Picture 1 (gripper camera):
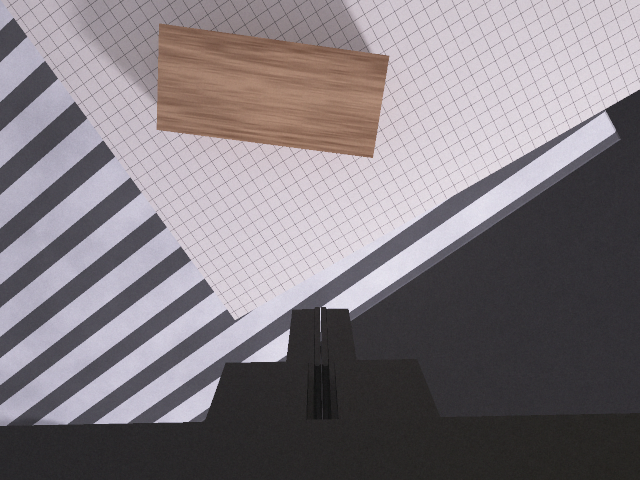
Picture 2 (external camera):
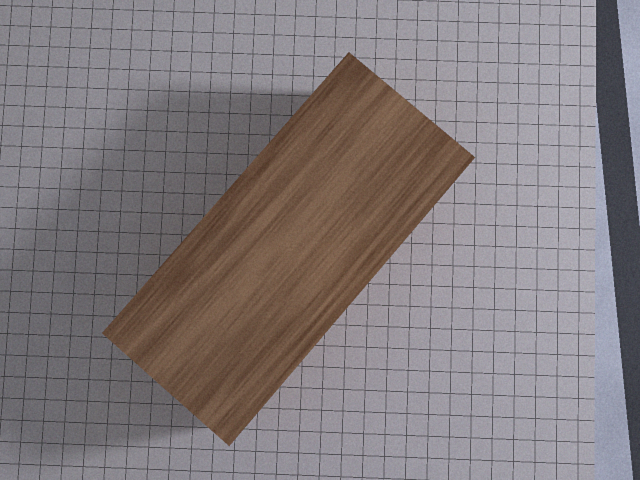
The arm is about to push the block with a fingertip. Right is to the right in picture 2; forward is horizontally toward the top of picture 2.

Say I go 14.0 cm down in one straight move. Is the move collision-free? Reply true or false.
true
